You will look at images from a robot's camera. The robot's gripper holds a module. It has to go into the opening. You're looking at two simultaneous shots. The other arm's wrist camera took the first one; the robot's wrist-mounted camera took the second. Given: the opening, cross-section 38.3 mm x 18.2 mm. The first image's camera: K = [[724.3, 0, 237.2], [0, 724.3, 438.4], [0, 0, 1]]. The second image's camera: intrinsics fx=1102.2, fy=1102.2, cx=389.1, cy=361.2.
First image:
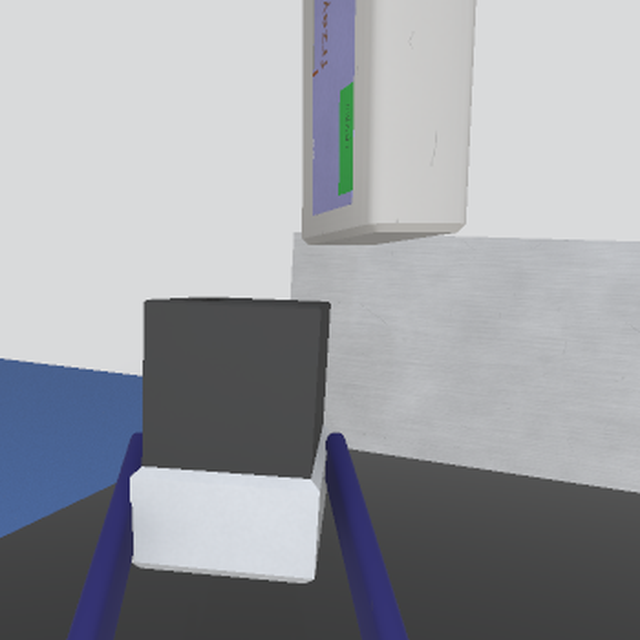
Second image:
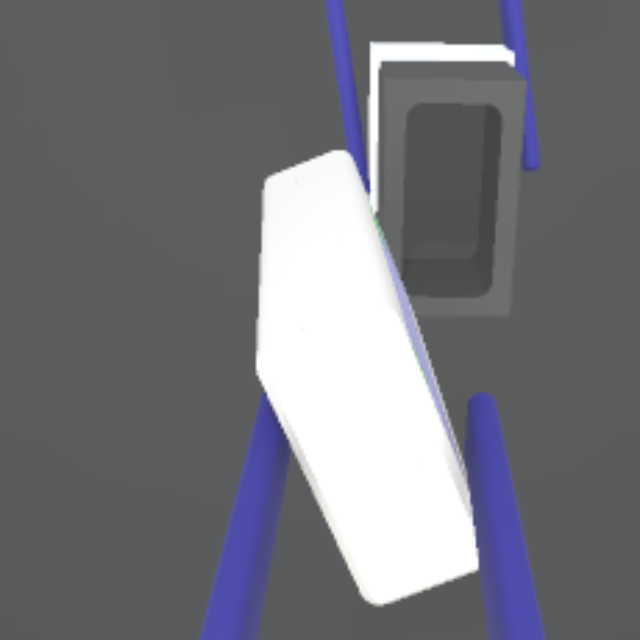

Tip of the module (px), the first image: (374, 239)
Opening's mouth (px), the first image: (252, 300)
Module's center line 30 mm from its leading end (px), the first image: (378, 59)
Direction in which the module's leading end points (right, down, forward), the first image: [0.02, 0.98, 0.20]
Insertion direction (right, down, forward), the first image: [-0.04, 0.98, 0.21]
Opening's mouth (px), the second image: (450, 203)
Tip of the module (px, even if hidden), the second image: (341, 253)
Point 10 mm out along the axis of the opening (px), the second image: (455, 217)
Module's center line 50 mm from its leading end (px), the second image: (360, 356)
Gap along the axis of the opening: 11.7 mm
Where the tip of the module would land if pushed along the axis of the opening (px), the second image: (341, 235)
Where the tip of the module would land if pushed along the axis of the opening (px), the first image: (370, 304)
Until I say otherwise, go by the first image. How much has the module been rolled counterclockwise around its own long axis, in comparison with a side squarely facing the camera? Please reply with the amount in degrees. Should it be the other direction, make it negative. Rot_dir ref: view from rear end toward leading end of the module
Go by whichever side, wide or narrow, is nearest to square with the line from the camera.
23.5
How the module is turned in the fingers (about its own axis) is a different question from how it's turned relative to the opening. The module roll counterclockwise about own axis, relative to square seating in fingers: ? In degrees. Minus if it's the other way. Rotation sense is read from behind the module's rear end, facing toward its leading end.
22.0
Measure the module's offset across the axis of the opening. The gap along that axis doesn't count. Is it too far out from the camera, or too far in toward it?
Too far out from the camera, 5.5 mm.
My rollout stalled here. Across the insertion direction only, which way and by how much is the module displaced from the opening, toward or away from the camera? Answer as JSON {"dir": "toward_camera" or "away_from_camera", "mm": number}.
{"dir": "away_from_camera", "mm": 5.5}
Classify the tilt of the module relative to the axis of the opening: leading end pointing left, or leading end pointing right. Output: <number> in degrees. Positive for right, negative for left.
3.0
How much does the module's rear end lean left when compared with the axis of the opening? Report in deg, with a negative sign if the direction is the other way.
3.0
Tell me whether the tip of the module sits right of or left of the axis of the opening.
Right
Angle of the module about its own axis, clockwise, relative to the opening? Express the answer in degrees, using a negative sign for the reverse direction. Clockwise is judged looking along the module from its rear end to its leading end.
-22.0
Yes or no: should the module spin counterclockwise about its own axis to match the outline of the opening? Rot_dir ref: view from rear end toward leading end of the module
No
